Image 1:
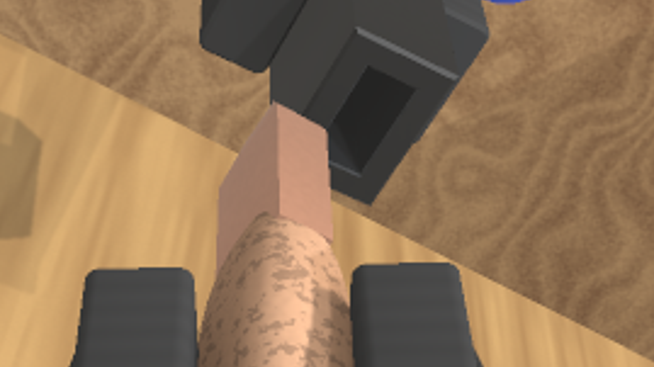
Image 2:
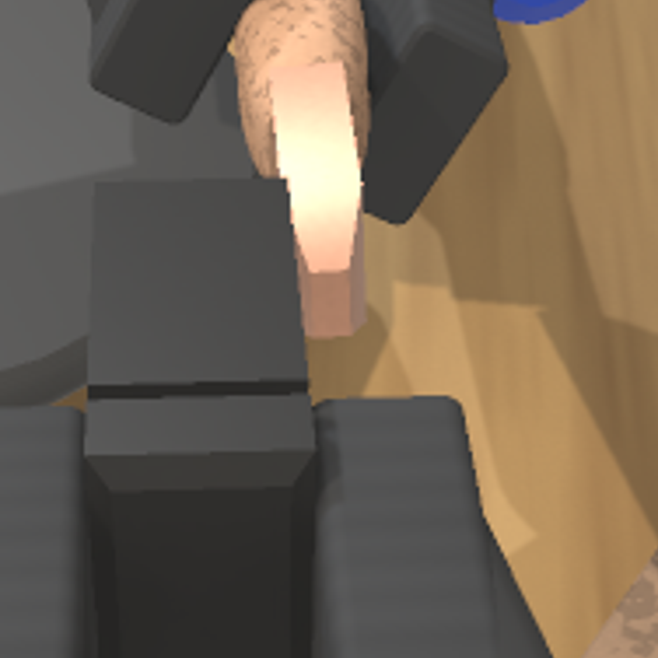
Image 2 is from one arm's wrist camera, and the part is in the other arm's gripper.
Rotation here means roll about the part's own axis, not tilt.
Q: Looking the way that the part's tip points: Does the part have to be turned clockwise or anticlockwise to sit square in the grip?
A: anticlockwise
